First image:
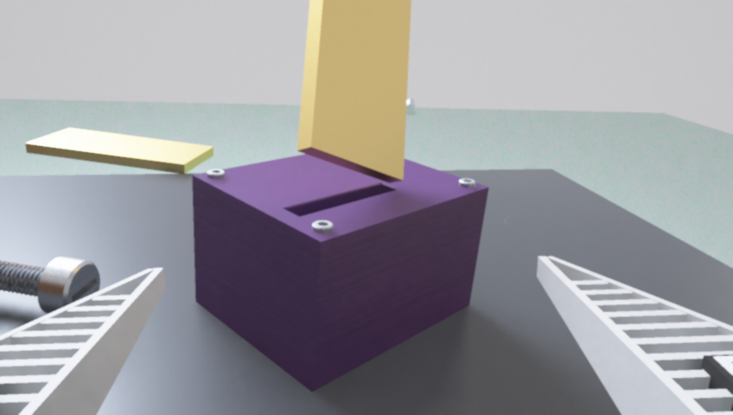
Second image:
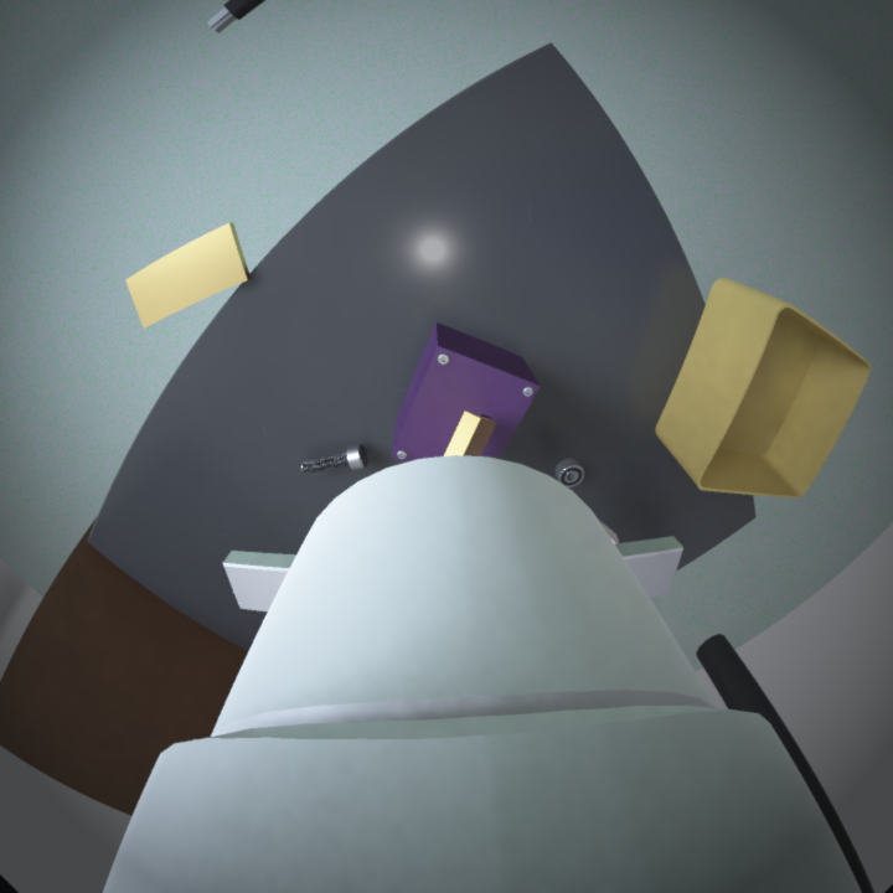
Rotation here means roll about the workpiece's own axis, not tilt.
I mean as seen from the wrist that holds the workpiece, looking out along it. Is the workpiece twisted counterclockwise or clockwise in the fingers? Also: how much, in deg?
clockwise, 27°
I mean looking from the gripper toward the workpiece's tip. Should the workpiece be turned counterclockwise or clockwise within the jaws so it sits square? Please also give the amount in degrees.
counterclockwise, 27°
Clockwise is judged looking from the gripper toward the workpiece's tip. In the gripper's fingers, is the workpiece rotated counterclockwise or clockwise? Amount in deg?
clockwise, 27°
